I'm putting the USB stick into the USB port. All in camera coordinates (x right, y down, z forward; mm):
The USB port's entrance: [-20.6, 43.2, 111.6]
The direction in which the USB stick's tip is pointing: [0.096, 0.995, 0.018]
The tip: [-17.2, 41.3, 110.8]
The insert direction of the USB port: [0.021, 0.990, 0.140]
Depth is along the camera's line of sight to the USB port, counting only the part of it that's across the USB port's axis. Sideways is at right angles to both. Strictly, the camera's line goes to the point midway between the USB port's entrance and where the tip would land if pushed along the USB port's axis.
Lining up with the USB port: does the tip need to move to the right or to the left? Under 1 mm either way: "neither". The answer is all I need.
left
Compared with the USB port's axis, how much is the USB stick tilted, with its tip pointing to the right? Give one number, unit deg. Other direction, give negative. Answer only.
3
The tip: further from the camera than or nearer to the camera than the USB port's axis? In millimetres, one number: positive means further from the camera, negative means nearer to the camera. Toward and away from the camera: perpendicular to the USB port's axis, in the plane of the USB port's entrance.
-1
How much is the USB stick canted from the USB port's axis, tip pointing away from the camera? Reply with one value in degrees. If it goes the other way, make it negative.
-8
